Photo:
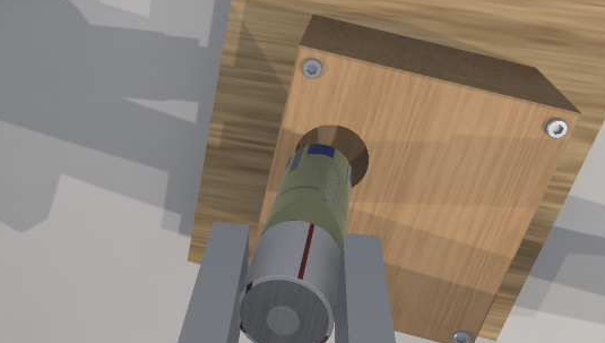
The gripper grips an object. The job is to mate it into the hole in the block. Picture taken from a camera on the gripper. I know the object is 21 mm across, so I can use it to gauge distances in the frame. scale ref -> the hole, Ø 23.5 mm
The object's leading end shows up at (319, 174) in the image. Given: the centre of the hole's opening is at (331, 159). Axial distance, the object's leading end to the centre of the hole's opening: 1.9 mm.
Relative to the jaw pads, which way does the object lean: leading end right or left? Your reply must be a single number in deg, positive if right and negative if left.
6

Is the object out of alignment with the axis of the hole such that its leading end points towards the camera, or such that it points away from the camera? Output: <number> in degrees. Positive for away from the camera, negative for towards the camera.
0

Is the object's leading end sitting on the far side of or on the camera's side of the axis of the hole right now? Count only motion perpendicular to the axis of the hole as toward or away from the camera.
Far side

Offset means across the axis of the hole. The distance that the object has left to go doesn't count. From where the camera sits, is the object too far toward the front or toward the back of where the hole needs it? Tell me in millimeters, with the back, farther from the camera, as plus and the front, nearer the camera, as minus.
+5 mm

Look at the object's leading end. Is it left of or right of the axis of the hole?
Left

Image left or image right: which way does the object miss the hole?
Image left

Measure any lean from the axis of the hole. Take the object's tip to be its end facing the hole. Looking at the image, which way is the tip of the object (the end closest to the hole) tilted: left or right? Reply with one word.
right

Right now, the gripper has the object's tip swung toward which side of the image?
Right

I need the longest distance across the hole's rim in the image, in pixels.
75

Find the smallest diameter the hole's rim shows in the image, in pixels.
68

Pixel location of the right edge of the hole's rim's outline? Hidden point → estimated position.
(368, 165)

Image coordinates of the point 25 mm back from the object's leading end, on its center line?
(309, 212)

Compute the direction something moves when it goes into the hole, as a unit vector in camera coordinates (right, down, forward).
[0.14, -0.41, 0.90]

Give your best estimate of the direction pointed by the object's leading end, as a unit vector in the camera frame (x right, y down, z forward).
[0.17, -0.41, 0.89]

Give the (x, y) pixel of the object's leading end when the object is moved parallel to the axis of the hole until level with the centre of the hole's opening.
(319, 171)

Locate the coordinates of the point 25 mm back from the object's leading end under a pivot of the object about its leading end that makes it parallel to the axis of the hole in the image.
(312, 212)
